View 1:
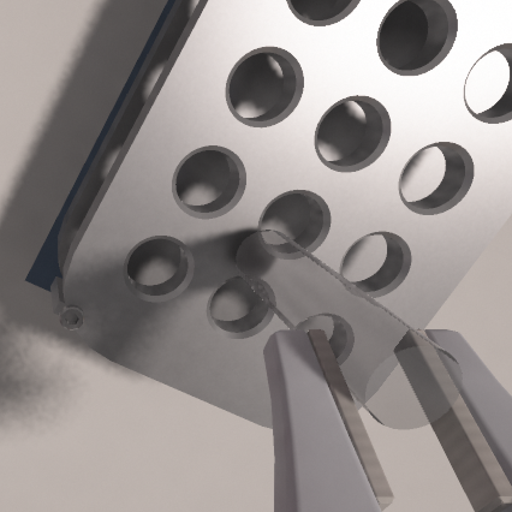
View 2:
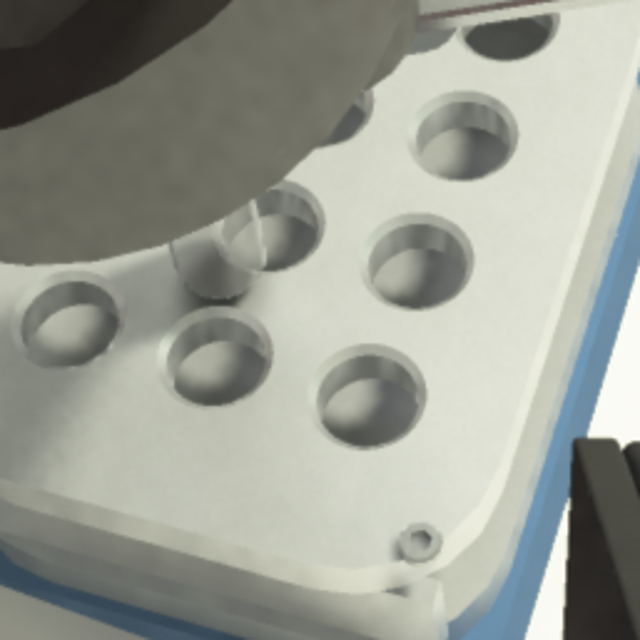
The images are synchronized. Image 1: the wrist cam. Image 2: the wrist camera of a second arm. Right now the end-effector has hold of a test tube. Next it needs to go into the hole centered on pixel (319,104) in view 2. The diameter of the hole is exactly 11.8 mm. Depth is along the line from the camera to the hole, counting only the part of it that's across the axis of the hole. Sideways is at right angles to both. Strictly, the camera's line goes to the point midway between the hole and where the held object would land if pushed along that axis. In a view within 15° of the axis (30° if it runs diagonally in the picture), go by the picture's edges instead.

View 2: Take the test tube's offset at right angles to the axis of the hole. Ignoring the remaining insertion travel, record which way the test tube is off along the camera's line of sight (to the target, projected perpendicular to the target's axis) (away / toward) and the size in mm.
Toward, 21 mm

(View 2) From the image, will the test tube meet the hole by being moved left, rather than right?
No

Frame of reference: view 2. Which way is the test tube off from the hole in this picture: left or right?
left

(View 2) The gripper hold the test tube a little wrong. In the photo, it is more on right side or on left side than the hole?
Left side
